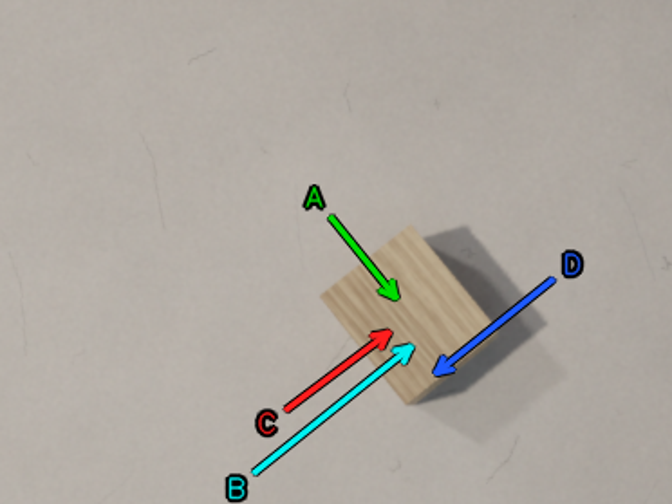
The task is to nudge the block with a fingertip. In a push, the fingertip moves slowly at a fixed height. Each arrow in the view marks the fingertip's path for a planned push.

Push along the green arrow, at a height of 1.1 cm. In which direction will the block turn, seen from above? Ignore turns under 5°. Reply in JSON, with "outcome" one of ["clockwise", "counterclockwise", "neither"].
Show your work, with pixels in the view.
The push goes from (331, 217) to (395, 297).
In the view, it goes mostly down.
The center of mass is at (412, 317).
The push's line passes through the center of mass.
Pushing down, through the center of mass, slides it with almost no turn.
Answer: {"outcome": "neither"}
